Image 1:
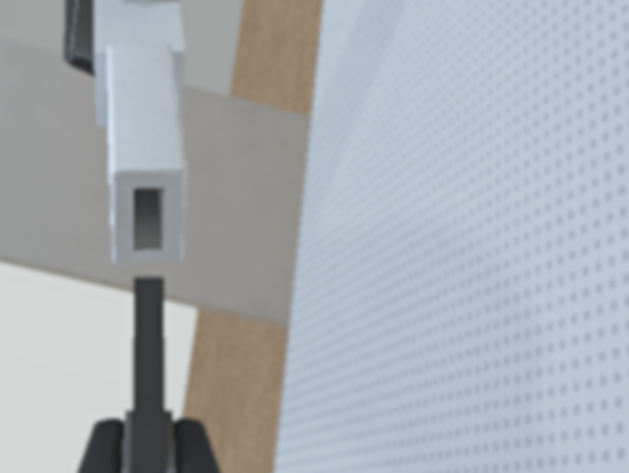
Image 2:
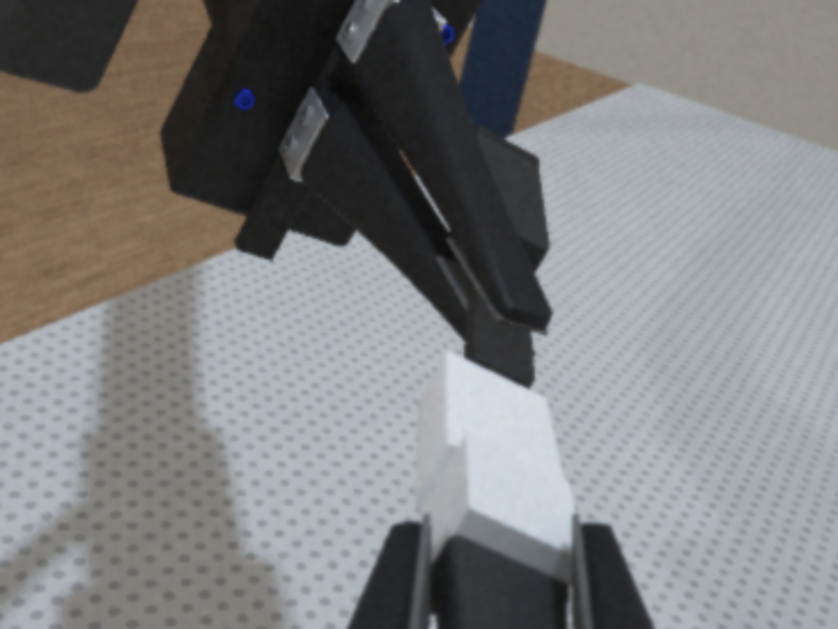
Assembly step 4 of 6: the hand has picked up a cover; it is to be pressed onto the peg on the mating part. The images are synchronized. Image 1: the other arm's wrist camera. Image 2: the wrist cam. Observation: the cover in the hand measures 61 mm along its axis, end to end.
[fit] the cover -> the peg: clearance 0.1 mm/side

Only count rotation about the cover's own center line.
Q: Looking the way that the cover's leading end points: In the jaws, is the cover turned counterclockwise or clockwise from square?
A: clockwise
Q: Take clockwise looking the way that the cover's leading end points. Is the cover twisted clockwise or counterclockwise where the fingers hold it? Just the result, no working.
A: clockwise
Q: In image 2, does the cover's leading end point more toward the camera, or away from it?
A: away
